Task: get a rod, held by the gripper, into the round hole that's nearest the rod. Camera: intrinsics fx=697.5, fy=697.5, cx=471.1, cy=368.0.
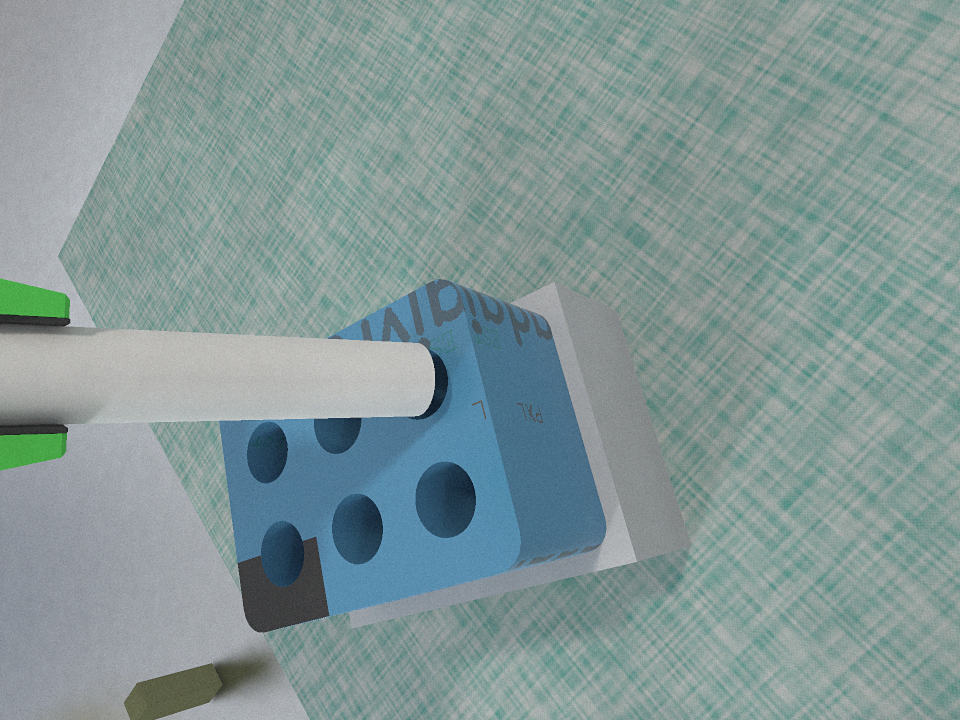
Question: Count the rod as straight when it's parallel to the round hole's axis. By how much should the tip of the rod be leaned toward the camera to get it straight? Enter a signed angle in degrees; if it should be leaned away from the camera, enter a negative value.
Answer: -20°
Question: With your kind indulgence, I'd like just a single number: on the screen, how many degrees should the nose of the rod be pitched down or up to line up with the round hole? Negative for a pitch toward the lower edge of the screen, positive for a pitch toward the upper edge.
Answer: -7°
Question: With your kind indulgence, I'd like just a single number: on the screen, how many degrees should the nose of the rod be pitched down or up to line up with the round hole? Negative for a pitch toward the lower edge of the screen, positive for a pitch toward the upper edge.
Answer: -7°
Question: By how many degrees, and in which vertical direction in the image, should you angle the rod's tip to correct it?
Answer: 7° down
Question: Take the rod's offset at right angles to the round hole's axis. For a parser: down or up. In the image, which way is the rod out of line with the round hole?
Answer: up
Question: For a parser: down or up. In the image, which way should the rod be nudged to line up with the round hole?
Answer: down
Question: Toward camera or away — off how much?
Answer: 2.8 mm toward the camera.
